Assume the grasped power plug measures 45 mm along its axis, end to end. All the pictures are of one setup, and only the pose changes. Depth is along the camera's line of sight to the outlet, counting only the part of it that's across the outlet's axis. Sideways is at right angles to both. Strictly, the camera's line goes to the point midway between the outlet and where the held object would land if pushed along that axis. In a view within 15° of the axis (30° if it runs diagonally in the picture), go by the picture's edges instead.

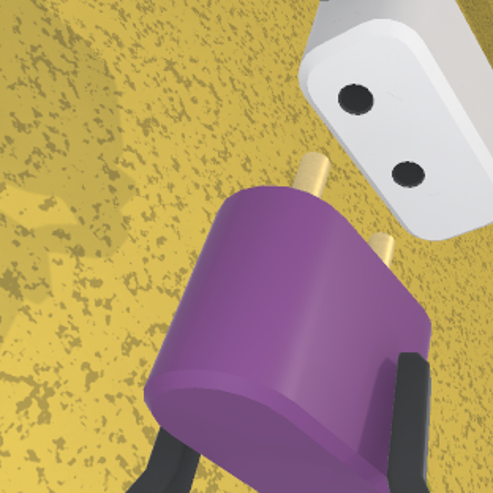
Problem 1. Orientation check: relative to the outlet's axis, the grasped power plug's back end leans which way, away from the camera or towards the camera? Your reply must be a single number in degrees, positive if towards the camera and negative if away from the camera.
-6
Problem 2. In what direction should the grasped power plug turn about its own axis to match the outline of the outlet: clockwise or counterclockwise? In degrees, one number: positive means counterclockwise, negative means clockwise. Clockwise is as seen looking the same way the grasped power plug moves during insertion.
0

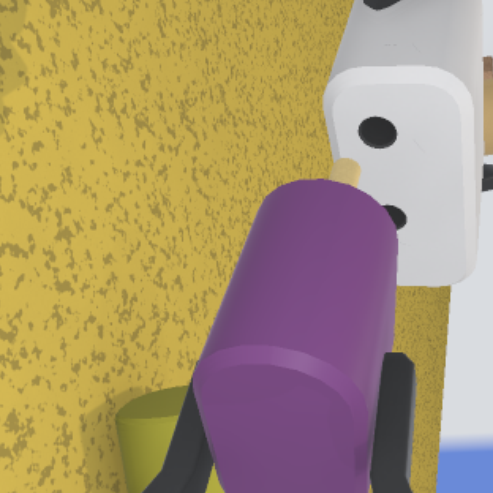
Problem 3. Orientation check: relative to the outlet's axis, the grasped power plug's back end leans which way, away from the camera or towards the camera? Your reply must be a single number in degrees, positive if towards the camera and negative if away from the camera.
+2
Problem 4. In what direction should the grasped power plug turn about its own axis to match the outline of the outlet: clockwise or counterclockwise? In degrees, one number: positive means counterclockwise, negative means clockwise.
+7

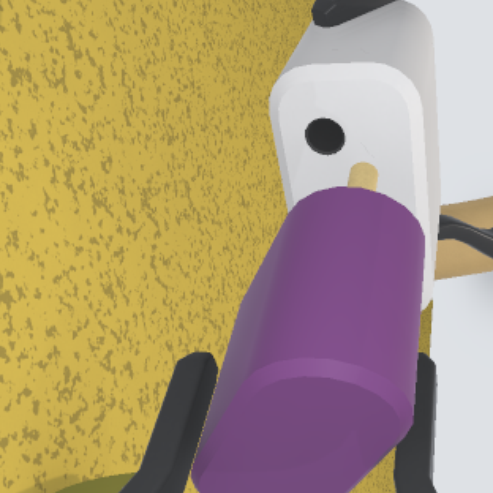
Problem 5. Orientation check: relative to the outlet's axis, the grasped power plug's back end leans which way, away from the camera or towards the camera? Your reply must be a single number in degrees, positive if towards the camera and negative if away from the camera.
-9
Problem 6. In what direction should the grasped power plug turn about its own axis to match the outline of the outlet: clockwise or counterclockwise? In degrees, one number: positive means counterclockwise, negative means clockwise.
+31

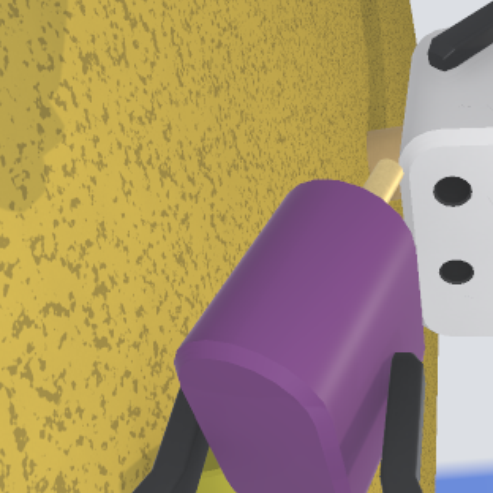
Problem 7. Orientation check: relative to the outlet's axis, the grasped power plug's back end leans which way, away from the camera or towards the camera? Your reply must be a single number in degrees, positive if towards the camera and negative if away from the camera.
-3
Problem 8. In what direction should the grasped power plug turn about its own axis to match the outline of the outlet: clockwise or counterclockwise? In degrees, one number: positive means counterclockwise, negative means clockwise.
+1

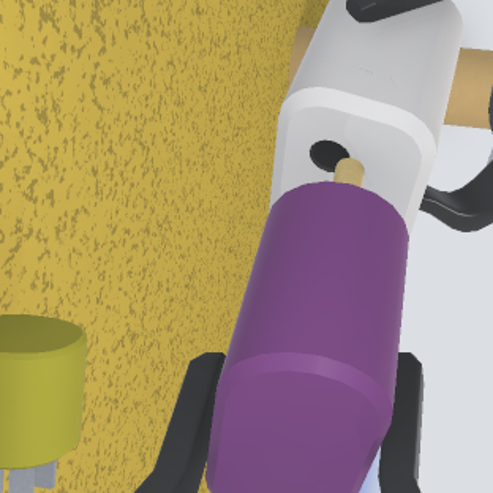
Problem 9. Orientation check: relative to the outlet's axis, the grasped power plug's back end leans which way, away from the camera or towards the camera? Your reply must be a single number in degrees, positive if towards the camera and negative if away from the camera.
+5
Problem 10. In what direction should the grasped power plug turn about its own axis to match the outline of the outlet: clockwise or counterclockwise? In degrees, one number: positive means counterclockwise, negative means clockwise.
+2

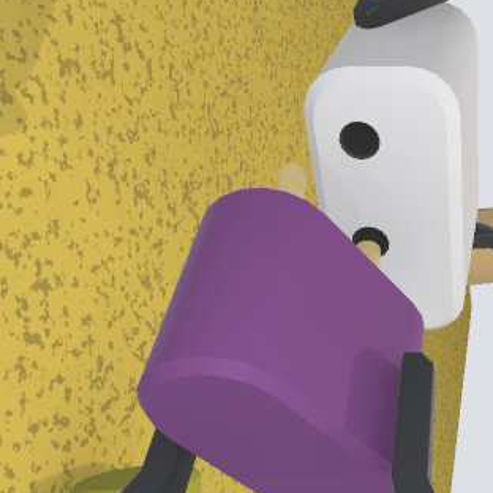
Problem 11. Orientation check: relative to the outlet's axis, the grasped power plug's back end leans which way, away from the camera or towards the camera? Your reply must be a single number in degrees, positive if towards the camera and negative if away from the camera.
-8
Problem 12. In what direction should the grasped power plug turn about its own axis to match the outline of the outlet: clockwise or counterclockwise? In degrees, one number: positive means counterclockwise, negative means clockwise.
-30

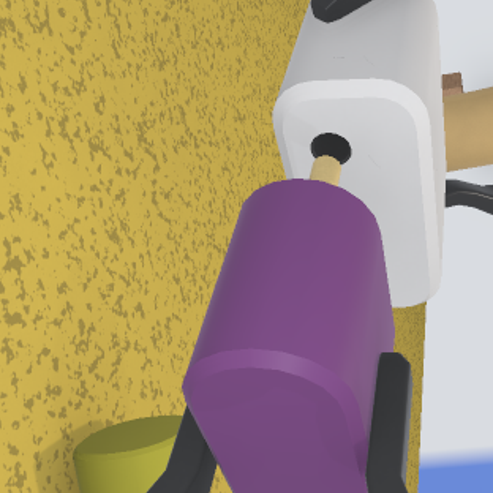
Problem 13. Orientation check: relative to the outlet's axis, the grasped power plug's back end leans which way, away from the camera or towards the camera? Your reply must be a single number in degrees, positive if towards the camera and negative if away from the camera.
0
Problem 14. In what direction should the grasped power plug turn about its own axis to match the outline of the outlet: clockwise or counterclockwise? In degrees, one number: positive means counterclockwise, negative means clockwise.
0

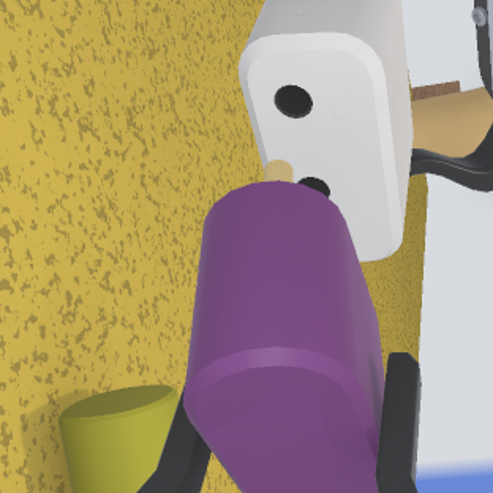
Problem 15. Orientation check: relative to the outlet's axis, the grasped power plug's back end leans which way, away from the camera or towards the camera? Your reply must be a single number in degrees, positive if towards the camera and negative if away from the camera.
+3
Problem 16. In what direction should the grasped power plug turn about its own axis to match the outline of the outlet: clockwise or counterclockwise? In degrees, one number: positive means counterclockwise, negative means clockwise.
-6
